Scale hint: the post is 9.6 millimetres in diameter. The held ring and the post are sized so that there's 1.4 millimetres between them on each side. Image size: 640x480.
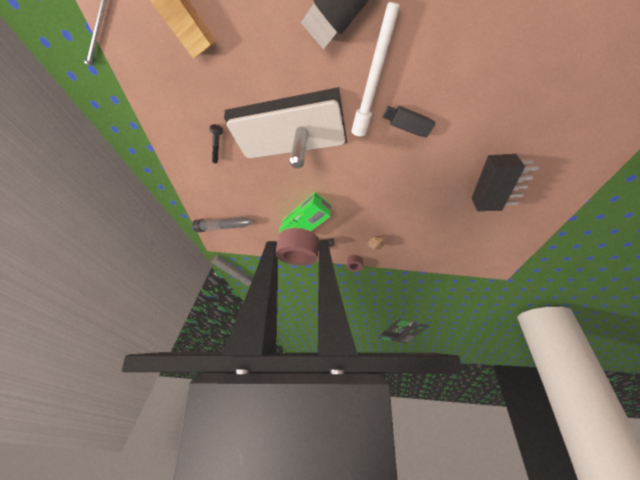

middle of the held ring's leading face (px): (298, 238)
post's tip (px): (296, 165)
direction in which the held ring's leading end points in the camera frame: [0.08, -0.87, 0.49]
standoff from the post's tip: 64.4 mm
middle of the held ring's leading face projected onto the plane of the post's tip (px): (311, 149)
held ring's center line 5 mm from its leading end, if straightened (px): (297, 247)
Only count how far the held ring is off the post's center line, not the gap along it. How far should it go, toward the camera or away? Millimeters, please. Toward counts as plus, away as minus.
-15.2 mm
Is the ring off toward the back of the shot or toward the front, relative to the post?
Toward the front
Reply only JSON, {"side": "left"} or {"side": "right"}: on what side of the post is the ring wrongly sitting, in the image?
{"side": "right"}
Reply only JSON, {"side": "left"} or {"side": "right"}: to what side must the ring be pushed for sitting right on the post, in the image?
{"side": "left"}
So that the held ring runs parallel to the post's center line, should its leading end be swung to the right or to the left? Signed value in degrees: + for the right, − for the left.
0
